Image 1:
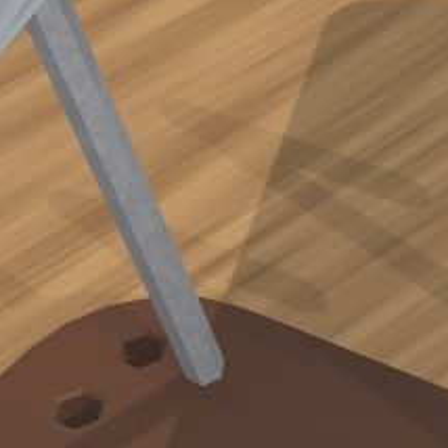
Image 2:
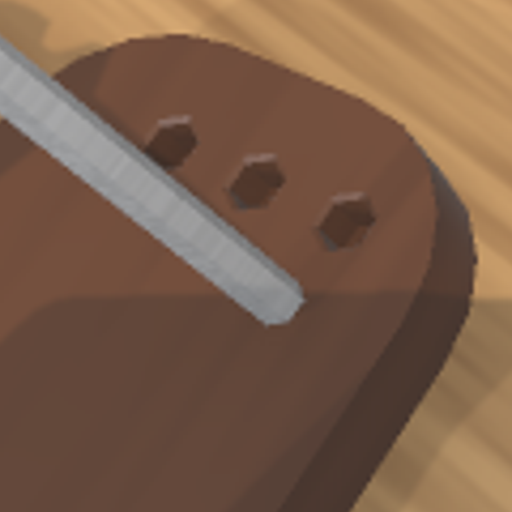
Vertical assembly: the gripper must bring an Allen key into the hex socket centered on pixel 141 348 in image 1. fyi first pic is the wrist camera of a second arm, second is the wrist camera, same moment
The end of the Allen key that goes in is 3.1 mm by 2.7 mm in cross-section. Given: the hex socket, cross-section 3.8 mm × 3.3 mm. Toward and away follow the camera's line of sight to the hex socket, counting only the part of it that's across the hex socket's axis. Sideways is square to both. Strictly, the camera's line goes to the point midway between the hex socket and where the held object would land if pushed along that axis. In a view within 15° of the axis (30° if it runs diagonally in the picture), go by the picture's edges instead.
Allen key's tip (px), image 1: [206, 370]
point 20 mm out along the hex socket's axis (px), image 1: [97, 136]
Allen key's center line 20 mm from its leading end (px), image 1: [127, 193]
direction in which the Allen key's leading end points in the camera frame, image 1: [0.22, 0.64, 0.74]
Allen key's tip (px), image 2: [284, 305]
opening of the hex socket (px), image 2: [344, 221]
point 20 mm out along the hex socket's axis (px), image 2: [183, 54]
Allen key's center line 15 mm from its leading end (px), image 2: [121, 173]
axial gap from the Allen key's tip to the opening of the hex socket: 0.4 mm
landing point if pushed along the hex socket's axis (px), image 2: [287, 308]
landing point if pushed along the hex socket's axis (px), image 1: [206, 374]

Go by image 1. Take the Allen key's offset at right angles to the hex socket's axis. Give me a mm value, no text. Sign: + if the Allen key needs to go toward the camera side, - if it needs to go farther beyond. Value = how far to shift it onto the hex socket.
-4.4

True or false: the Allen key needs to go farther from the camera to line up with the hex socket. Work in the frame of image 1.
True

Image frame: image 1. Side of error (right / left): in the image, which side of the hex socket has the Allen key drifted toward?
Right

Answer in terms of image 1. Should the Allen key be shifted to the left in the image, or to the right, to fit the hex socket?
It should be shifted to the left.

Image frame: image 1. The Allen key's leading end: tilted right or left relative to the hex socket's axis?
right

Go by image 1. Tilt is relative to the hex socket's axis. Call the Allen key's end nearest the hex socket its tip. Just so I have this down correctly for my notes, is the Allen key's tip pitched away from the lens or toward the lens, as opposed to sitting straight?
Away

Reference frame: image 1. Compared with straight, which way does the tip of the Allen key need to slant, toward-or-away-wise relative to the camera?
Toward the camera

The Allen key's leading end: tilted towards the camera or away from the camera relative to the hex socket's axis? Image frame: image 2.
towards

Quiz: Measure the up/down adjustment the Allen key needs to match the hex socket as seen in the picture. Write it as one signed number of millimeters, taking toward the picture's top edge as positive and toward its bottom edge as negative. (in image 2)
+6.0 mm
